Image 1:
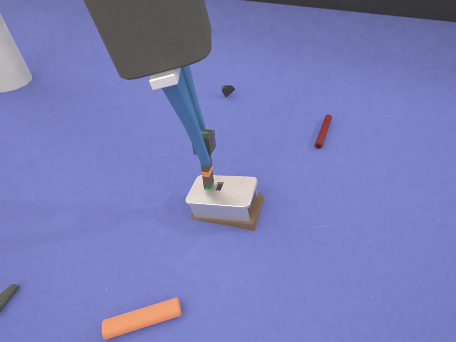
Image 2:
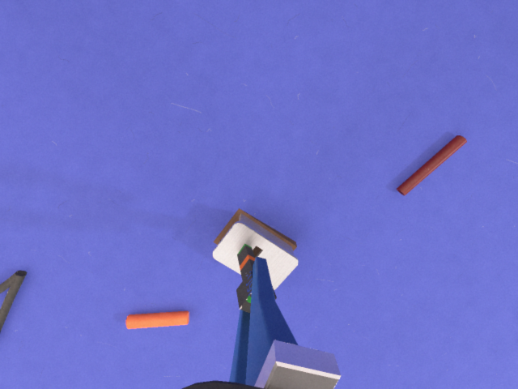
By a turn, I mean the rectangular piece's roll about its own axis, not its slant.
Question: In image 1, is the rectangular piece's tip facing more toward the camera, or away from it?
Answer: Away
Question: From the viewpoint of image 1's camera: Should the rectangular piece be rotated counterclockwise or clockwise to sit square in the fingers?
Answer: Counterclockwise
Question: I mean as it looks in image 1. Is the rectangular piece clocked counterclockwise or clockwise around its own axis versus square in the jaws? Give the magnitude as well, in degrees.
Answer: Clockwise, 18 deg
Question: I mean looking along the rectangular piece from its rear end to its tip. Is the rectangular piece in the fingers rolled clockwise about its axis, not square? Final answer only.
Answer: Yes
